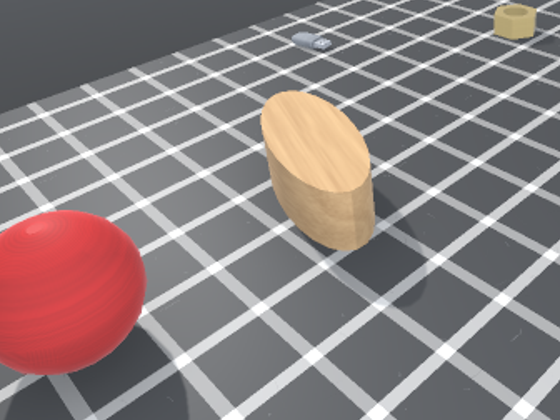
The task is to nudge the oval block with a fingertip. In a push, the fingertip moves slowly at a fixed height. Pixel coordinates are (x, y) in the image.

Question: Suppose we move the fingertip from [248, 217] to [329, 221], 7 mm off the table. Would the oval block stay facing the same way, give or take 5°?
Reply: No.

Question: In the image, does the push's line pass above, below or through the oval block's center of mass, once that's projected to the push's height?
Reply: Below it

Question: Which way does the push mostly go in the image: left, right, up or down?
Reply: right
